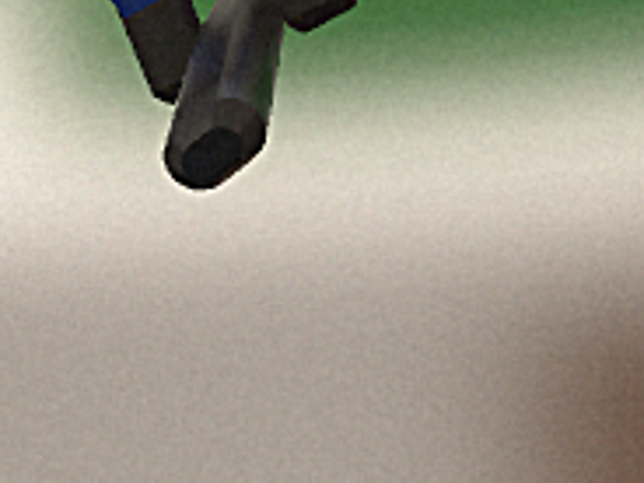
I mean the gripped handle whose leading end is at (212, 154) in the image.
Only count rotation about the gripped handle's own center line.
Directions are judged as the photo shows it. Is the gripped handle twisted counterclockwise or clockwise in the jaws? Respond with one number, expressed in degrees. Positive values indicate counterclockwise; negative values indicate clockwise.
+11
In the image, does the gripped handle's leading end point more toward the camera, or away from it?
toward
